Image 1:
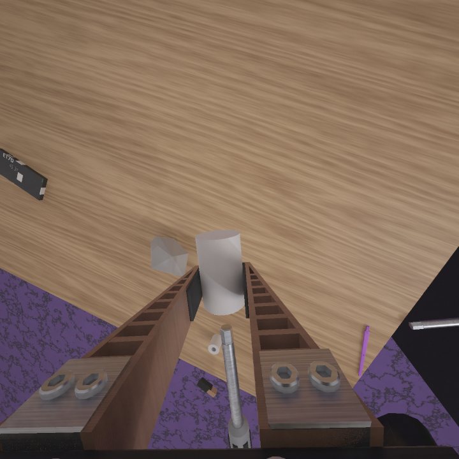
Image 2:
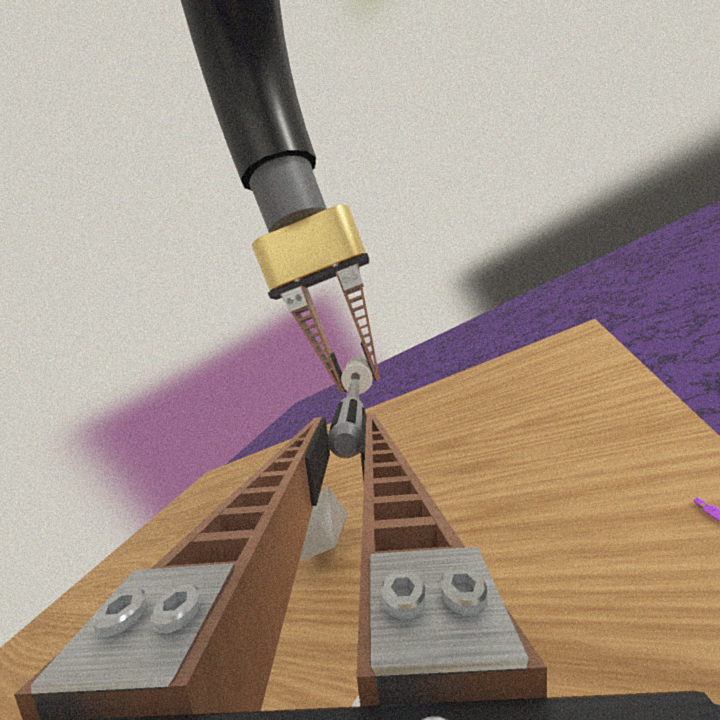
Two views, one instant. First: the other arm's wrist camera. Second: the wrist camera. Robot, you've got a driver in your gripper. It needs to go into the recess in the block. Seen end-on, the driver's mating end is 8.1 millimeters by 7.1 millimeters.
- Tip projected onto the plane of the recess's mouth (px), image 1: (223, 303)
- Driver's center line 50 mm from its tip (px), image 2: (352, 398)
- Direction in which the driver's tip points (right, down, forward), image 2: [0.02, -0.11, 0.99]
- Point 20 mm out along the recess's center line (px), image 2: (354, 382)
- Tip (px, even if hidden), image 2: (355, 383)

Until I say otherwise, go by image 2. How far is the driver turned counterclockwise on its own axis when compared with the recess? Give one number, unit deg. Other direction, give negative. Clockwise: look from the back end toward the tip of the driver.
-14

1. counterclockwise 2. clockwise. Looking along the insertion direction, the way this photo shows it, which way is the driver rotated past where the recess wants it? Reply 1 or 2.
2
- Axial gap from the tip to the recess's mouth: 17.1 mm
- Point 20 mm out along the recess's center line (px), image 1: (226, 332)
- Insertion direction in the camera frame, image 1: [-0.09, -0.98, -0.19]
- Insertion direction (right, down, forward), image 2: [0.02, -0.15, 0.99]
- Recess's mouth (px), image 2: (355, 377)

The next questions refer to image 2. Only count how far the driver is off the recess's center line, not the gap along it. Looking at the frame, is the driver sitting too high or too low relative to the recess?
Too low

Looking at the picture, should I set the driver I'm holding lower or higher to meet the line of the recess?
higher
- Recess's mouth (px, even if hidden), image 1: (223, 304)

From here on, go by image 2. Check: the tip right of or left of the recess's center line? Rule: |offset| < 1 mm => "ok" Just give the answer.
ok

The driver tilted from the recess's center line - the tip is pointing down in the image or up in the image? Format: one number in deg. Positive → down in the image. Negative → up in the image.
2

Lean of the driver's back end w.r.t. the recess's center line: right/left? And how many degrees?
Right, 1°

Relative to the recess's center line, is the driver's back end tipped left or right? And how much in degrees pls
Right, 1°
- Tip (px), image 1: (225, 327)
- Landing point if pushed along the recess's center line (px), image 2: (355, 378)
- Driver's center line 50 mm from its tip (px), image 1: (234, 392)

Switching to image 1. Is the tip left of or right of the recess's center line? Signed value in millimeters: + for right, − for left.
-0.1
